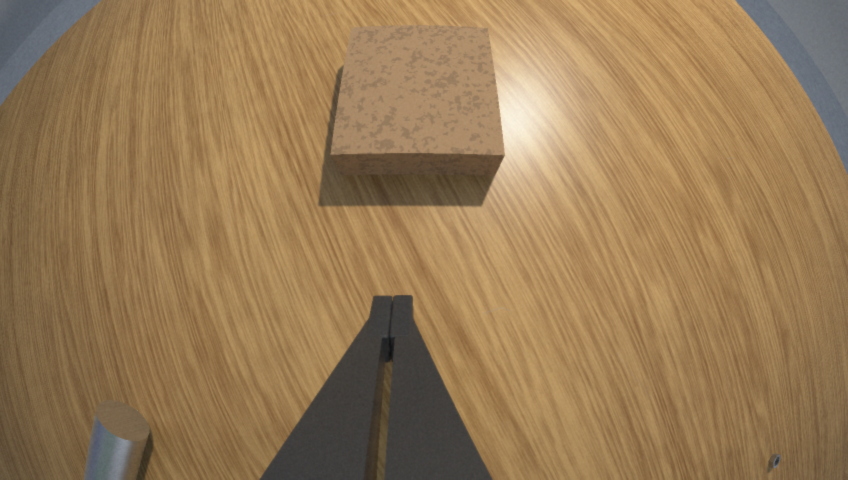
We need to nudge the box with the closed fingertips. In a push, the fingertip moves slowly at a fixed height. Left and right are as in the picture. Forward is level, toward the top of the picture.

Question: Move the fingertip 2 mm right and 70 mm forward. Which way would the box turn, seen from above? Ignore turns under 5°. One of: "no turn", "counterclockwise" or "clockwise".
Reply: no turn

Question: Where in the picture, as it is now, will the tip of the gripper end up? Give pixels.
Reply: [402, 145]
